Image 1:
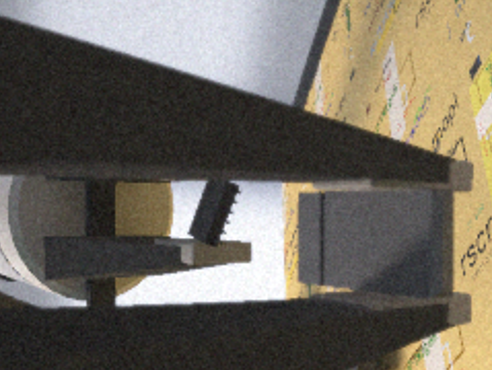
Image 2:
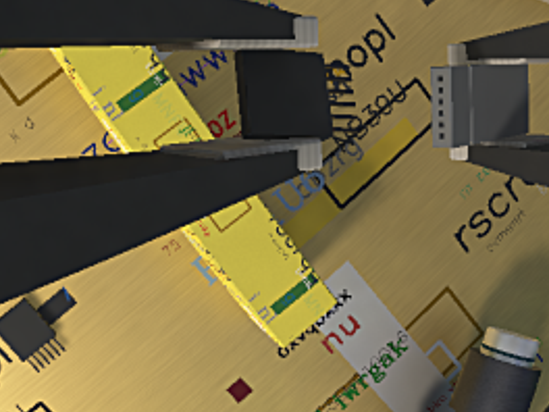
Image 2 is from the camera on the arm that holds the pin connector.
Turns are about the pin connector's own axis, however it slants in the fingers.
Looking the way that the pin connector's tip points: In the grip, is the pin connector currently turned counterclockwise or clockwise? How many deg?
Counterclockwise, 19 degrees
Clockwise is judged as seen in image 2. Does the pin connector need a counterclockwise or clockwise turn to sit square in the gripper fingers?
Clockwise
